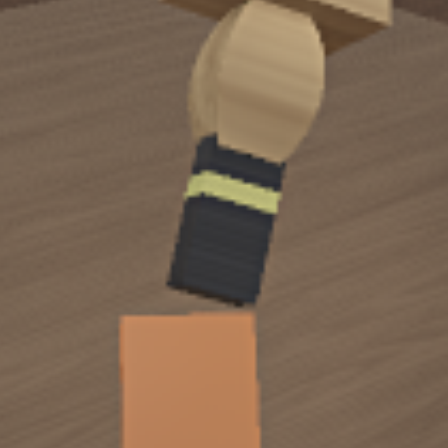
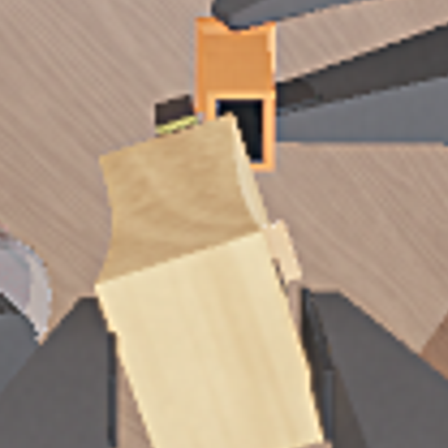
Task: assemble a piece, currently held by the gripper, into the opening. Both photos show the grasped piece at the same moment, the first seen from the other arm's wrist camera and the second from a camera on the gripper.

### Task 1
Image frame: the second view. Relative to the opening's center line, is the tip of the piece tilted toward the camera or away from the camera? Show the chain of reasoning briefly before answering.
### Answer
Tip at [181, 126]
50 mm back along its center line: [197, 242]
If it were straight, that would be at [182, 315]
The difference has a component of 66.2 px toward the camera
At about 5.58 px/mm, that's 66.2 / 5.58 = 11.9 mm
Its rear end leans asin(11.9 / 50) = 14° that way, so its tip points away from the camera
Answer: away
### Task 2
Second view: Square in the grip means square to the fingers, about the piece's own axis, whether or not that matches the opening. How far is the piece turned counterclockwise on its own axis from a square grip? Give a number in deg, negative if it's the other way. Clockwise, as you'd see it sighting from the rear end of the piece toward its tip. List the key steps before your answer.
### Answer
Across its tip, its midline runs from [164, 132] to [198, 121]
Square in the fingers, that would run from [164, 127] to [199, 126]
So it's rolled about 18° counterclockwise
Answer: +18
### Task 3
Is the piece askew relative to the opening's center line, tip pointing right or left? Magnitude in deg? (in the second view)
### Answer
3 degrees left
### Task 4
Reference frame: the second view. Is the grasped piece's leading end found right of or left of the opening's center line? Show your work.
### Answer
Tip at [181, 126], opening at [240, 131]
Gap along the axis ≈ 5.3 mm
Pushed straight in, it lands at [181, 110]
Its miss has a component of 57.6 px left
Scale that way ≈ 5.56 px/mm
Offset = 57.6 / 5.56 = 10.4 mm
Answer: left
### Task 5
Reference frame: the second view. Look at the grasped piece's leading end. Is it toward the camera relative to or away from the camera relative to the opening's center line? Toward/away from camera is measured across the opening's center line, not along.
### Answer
toward
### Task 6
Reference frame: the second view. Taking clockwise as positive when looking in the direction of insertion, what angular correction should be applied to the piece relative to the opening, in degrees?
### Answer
18°
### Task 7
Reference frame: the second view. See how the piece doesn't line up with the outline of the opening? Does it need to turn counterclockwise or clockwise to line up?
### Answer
clockwise
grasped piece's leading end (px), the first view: [211, 296]
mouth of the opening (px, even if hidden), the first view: [184, 322]
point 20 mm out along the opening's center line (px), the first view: [179, 173]
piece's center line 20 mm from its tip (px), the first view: [240, 158]
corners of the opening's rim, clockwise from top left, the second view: [218, 102], [262, 102], [261, 160], [218, 160]
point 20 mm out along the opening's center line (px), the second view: [244, 197]
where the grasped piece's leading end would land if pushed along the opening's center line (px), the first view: [212, 334]
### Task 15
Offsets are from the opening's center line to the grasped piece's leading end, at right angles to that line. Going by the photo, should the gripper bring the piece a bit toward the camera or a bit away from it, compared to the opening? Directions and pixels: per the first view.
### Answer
A bit toward the camera, 10.9 mm.
